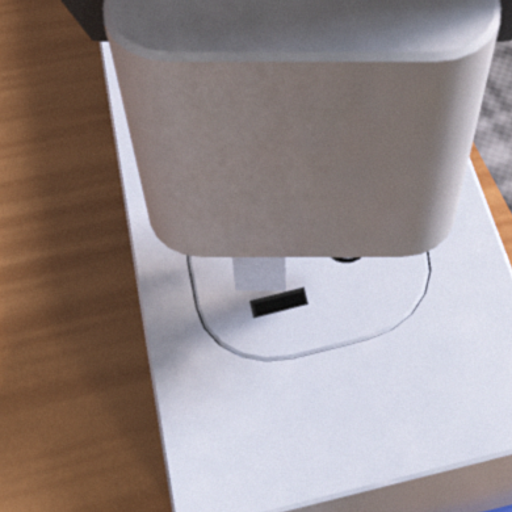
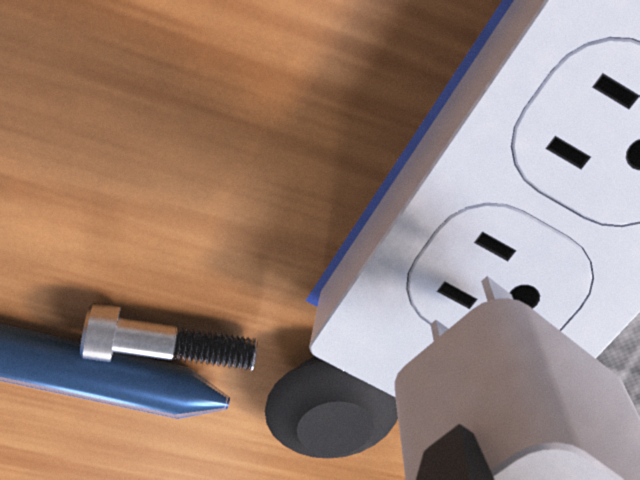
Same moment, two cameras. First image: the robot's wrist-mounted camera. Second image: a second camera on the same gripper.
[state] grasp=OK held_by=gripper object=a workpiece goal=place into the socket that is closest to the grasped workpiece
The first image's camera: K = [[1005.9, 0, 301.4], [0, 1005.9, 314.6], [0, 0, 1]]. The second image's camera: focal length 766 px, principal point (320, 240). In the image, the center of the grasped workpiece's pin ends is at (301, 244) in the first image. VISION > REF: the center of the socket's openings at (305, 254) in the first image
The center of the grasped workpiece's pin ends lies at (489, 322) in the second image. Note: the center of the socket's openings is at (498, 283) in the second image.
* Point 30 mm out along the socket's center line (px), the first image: (272, 113)
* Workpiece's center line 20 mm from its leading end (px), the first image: (301, 144)
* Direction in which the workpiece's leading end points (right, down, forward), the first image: [0.00, 0.50, 0.87]
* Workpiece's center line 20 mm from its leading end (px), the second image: (512, 399)
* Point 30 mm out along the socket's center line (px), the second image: (516, 382)
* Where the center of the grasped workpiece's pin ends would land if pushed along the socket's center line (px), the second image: (485, 297)
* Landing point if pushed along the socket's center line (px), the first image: (310, 278)
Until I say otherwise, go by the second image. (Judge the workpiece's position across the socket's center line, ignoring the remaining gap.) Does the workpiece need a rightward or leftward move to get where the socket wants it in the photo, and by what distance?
Rightward, 2.8 mm
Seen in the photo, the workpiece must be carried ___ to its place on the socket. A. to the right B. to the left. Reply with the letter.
A
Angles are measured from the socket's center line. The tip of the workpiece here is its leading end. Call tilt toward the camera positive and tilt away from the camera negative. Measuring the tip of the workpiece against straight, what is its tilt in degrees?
+5°
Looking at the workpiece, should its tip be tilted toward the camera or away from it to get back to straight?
away
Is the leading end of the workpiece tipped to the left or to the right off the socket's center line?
Left
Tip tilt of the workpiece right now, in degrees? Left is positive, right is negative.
+5°
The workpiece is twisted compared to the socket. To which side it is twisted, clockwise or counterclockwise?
Clockwise
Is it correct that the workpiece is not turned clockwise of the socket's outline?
No
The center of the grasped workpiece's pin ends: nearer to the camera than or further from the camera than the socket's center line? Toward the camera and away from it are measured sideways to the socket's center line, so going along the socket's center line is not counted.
Further
